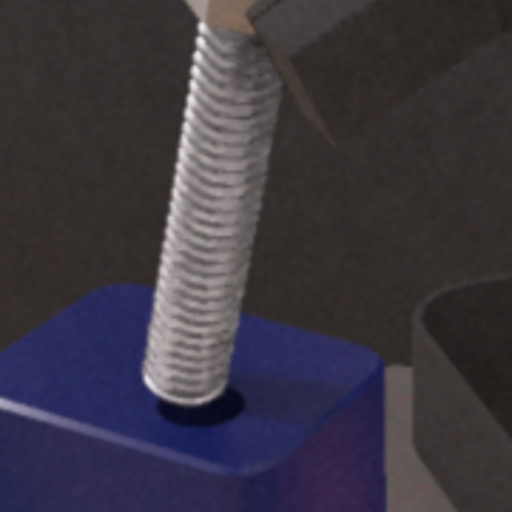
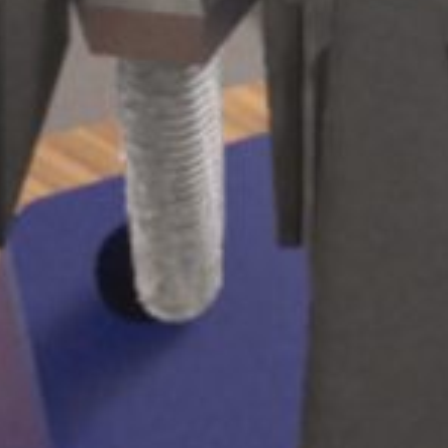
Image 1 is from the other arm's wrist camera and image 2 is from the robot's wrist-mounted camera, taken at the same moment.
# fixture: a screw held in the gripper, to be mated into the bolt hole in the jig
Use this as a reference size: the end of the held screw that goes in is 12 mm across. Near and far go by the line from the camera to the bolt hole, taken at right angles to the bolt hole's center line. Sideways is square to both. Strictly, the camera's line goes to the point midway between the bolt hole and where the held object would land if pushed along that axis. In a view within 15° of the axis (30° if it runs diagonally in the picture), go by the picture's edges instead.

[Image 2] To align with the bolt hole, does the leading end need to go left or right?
left
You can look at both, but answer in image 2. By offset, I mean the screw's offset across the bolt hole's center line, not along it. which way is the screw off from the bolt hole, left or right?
right
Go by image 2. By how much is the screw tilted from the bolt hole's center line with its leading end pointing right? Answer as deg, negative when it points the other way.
+14.5
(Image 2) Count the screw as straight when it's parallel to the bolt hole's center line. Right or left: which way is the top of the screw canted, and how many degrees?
Left, 14.5 degrees
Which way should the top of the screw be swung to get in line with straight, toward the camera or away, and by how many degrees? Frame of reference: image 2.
Away from the camera, 9.9°
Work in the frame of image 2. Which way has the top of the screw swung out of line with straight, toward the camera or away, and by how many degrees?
Toward the camera, 9.9°
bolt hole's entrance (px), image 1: (201, 404)
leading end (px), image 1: (184, 378)
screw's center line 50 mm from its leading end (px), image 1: (234, 100)
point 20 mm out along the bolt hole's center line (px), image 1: (194, 279)
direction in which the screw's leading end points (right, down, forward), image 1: [-0.24, 0.71, 0.66]
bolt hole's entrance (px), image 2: (139, 270)
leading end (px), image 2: (179, 274)
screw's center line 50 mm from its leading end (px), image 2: (169, 68)
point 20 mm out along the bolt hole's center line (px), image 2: (180, 199)
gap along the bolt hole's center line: 1.8 mm
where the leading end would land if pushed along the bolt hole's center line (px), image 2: (175, 279)
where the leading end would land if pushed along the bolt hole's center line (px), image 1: (184, 389)
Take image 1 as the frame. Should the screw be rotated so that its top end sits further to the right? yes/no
no
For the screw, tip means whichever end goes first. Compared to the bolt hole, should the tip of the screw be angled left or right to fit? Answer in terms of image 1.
Right.
